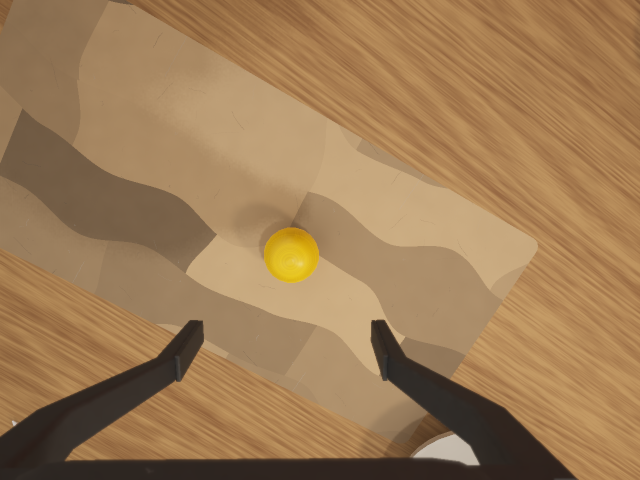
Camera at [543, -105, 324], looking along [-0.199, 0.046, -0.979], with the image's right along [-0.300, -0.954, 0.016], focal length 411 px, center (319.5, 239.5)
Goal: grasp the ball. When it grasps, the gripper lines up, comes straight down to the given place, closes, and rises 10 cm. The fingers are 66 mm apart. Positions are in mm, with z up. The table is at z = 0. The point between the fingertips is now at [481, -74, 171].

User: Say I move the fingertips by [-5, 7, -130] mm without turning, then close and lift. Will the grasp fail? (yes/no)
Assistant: yes
